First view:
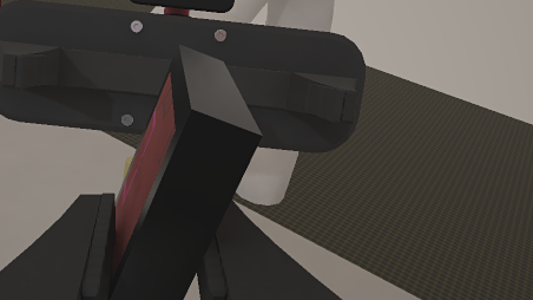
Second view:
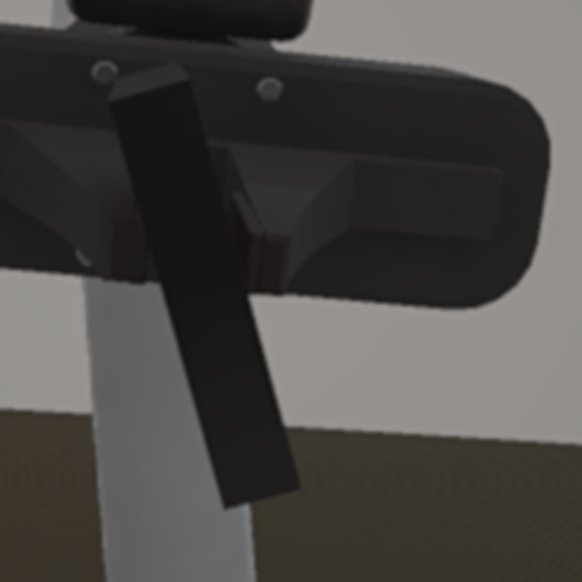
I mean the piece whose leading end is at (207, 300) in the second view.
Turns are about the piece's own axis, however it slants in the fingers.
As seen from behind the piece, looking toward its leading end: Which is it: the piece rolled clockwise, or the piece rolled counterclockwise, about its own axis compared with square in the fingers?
Clockwise
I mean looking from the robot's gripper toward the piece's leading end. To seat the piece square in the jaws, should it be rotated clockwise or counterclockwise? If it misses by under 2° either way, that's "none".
Counterclockwise
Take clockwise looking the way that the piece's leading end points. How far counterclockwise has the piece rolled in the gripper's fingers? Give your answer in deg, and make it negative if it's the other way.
-21.2
